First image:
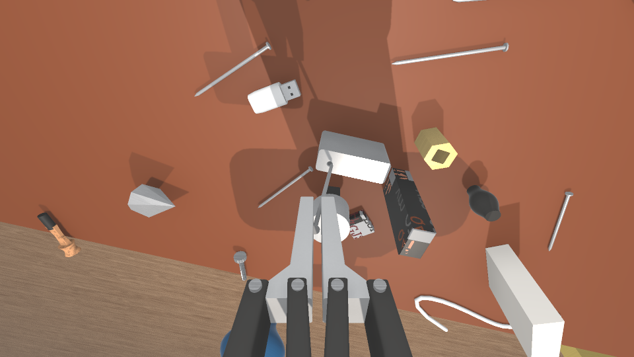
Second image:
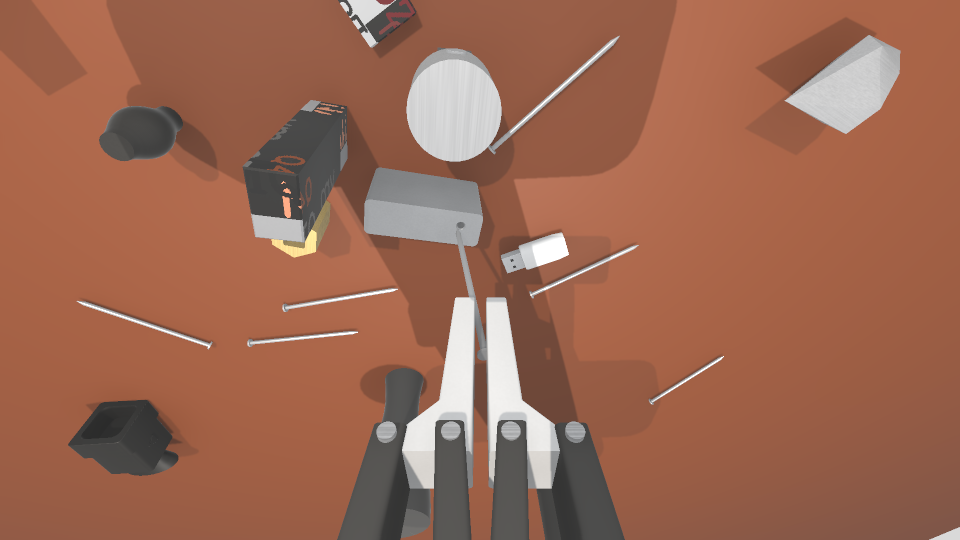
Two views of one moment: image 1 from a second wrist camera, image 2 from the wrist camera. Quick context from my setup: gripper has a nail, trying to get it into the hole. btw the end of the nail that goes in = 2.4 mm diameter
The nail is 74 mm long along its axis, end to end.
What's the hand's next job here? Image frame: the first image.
Tilt the nail's back end 5° right and 3° away from the camera, pivoting on its tip. Shift the nail 2 mm left and 1 mm away from the camera. Then slide it straight in.
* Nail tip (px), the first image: (332, 163)
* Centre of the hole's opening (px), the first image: (329, 163)
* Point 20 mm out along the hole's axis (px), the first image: (328, 178)
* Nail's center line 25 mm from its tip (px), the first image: (327, 180)
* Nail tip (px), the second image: (457, 229)
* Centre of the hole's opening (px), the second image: (460, 225)
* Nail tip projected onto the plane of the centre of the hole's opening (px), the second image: (457, 227)
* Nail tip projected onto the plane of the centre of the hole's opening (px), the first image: (332, 162)
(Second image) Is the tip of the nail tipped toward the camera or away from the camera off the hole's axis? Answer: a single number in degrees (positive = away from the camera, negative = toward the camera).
-3
